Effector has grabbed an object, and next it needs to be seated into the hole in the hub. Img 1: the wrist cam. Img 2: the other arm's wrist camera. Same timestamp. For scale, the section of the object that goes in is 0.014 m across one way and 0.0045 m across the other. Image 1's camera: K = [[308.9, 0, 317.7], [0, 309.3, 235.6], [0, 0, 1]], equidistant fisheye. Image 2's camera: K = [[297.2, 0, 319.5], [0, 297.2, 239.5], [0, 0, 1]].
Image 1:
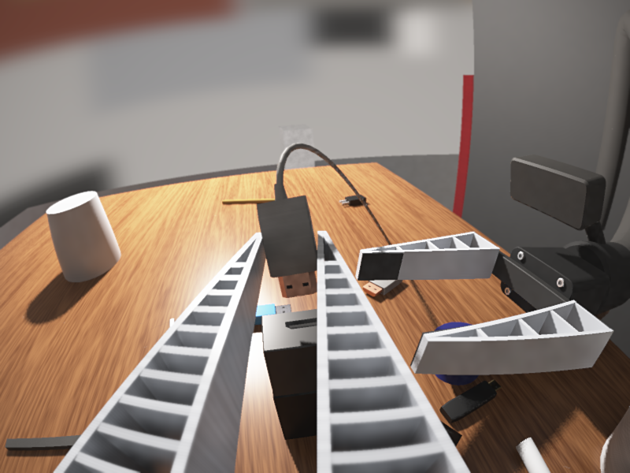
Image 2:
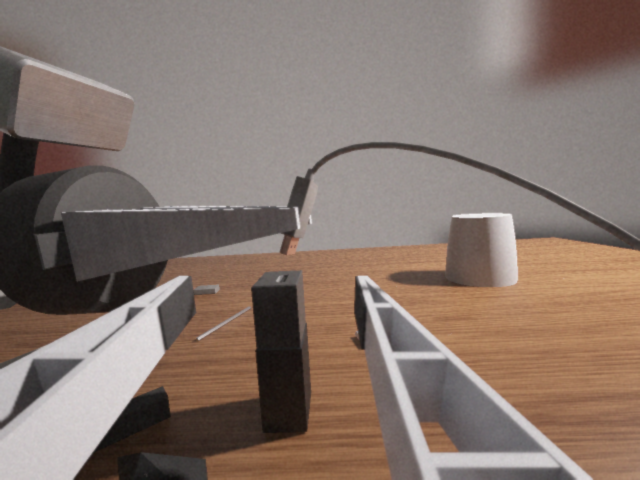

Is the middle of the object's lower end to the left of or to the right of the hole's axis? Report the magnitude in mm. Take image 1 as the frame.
0.1 mm left
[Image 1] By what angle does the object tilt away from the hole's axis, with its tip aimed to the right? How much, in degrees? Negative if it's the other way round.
6.3
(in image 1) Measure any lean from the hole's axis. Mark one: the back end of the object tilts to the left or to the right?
left
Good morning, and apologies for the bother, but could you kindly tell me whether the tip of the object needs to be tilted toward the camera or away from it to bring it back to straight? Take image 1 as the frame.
Away
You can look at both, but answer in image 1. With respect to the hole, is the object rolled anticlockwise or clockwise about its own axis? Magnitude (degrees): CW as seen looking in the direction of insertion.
9.8 deg clockwise
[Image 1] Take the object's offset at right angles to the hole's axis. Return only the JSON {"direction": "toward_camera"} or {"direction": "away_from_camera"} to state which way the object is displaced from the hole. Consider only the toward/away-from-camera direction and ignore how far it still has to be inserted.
{"direction": "away_from_camera"}
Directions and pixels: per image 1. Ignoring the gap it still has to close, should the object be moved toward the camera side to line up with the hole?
Yes
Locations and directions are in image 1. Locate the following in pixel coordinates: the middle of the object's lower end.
(300, 294)
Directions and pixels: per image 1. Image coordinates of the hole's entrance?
(303, 323)
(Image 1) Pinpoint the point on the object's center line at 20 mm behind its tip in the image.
(289, 243)
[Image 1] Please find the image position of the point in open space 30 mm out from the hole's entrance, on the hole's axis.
(297, 259)
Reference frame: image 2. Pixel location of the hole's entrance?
(282, 278)
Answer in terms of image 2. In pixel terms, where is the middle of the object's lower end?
(286, 253)
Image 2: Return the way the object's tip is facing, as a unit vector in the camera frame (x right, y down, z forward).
[-0.29, 0.96, 0.05]
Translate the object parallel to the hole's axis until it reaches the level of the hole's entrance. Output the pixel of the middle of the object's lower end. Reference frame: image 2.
(288, 278)
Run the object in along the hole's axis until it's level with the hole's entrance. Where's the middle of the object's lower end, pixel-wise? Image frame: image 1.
(302, 318)
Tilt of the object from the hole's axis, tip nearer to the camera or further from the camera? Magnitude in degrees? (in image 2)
1.7 deg nearer
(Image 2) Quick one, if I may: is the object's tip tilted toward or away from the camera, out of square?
Toward
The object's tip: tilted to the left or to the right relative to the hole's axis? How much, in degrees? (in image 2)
20.6 deg left
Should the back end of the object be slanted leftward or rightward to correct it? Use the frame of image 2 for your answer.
It should be slanted leftward.
